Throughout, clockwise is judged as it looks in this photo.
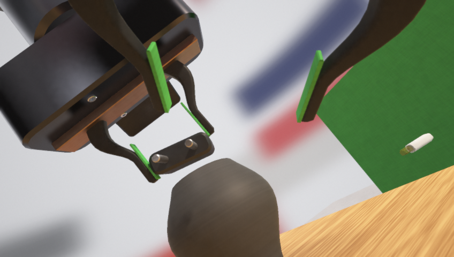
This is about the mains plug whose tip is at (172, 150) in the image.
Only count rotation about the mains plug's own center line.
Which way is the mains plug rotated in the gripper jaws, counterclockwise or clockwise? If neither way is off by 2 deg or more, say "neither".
Clockwise

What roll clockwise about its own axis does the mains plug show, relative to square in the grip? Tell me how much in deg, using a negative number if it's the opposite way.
+16
